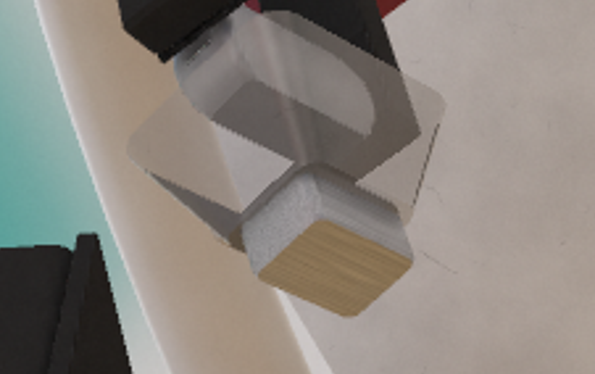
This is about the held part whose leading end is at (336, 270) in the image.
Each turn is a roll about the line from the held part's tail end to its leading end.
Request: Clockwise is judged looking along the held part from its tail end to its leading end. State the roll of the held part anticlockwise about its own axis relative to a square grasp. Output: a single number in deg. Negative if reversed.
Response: -8.5
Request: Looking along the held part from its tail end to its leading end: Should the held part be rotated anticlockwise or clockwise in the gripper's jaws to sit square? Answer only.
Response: Anticlockwise
